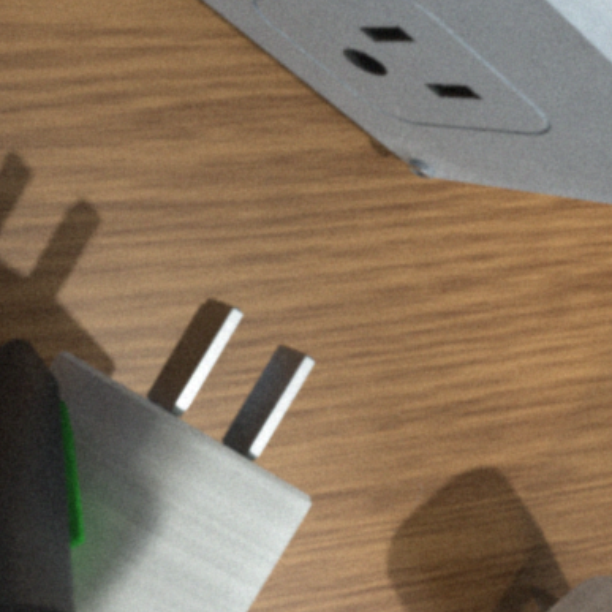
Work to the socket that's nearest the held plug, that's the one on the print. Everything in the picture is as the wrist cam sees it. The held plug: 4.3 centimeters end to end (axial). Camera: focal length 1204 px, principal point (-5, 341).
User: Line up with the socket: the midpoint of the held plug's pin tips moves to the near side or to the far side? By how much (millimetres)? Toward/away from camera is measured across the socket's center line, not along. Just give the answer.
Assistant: 0 mm

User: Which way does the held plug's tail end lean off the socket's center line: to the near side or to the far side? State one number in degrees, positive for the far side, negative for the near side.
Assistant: 0
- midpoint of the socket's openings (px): (393, 62)
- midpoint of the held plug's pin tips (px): (241, 319)
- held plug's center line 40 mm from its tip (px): (81, 584)
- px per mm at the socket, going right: 8.0
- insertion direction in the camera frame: [0.51, -0.86, -0.02]

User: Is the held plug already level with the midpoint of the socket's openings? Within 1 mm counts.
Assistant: no
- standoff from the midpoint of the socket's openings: 38 mm
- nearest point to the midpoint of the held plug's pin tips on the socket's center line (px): (240, 318)
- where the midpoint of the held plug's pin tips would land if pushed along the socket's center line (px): (394, 64)
